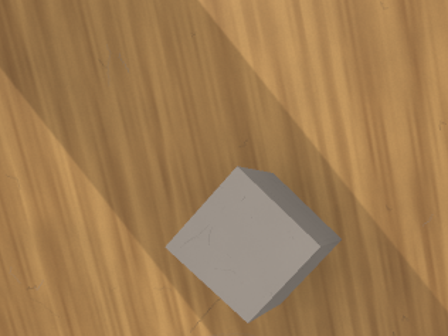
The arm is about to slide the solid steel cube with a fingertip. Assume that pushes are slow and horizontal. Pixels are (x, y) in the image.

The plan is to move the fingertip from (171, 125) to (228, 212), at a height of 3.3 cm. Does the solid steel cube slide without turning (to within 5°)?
Yes.
